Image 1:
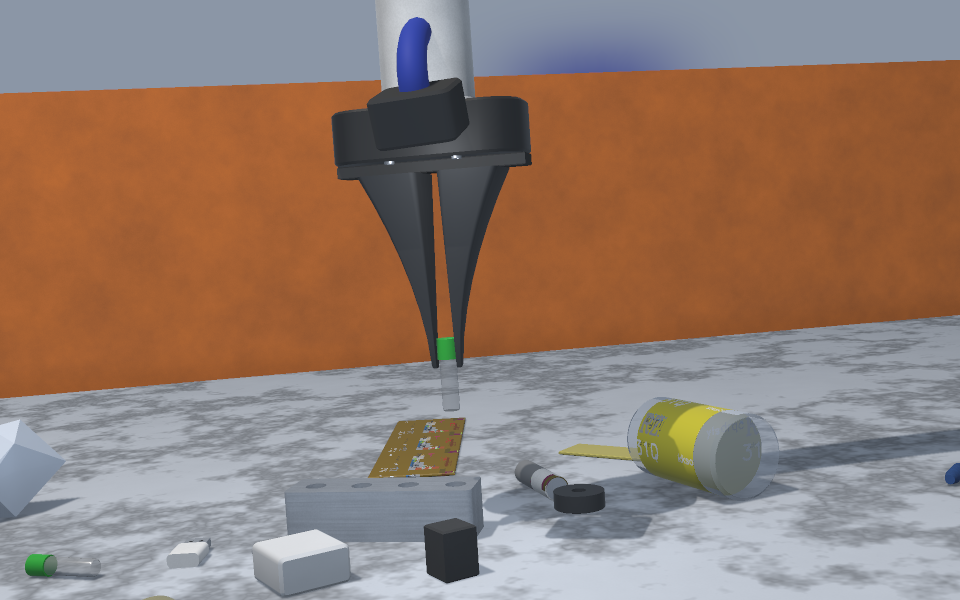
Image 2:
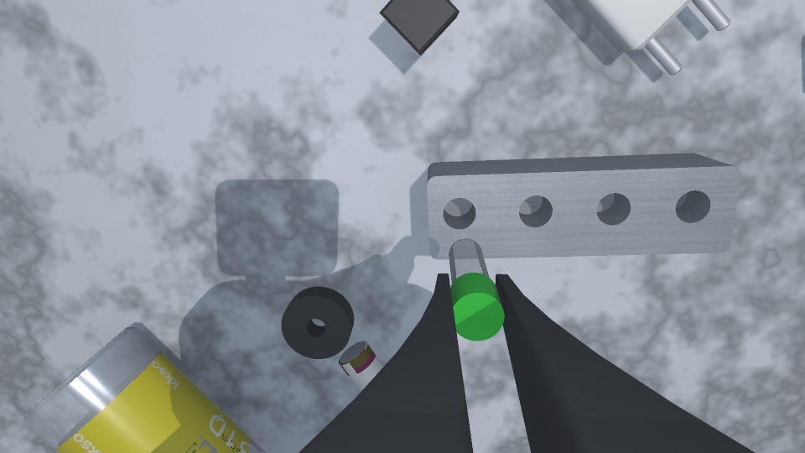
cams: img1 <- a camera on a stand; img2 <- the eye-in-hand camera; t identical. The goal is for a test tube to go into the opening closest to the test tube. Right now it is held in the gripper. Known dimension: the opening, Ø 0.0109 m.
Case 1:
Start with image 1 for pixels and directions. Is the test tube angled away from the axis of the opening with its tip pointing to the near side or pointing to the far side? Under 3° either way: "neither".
neither
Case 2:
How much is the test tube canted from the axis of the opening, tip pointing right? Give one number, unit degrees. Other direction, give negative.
0
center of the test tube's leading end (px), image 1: x=451, y=410
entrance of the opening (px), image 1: x=455, y=484
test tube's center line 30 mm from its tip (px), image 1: x=447, y=351
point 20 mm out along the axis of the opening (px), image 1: x=453, y=445
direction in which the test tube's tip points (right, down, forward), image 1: [0.07, 1.00, 0.06]
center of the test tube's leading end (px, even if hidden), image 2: x=465, y=253
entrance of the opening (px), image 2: x=459, y=213
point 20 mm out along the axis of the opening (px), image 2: x=462, y=231
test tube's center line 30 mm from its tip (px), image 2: x=474, y=302
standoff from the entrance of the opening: 38.3 mm
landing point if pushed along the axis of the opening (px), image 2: x=458, y=214
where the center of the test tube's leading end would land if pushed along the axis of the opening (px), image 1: x=456, y=484
